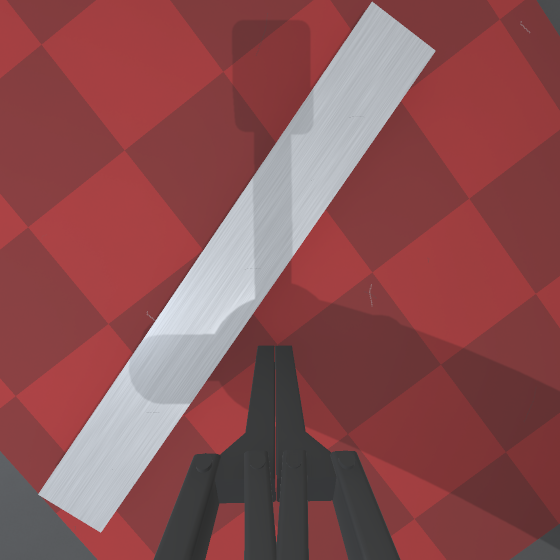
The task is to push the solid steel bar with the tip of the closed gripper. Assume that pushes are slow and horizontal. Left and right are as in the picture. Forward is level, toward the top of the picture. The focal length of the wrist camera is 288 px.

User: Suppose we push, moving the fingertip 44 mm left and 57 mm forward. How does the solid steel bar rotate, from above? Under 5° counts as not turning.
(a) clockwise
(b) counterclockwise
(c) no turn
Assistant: a

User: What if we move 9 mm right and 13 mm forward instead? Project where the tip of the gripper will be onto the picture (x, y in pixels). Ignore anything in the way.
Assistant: (295, 328)

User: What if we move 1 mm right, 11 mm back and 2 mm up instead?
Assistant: (276, 380)

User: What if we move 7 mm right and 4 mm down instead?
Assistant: (289, 353)
